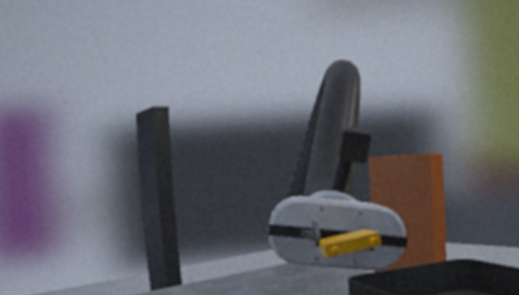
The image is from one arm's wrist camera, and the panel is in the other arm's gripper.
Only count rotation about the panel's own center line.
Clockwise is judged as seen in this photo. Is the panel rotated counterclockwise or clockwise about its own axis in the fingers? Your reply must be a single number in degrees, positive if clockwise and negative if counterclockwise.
-18

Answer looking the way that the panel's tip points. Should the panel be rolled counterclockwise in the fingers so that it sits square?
Yes

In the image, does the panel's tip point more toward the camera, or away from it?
Toward

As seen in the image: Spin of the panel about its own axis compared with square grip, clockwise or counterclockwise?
Counterclockwise

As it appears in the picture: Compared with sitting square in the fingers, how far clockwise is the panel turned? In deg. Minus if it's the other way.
-18
